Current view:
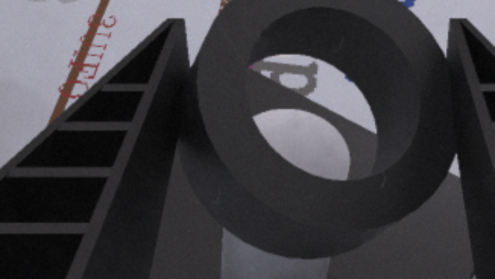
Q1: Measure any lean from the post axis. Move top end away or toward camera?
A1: away
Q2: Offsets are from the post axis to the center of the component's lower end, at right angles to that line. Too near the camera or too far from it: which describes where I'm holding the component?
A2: Too near the camera.
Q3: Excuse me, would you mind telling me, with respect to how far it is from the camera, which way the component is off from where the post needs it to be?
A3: Too near the camera
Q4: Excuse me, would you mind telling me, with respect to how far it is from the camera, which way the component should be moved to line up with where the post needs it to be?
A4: Farther from the camera
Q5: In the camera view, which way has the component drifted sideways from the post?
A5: To the right
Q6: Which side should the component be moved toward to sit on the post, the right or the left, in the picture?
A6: left
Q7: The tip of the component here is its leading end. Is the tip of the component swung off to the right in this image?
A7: No.
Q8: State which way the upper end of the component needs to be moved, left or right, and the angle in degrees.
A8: Left, 14.2 degrees
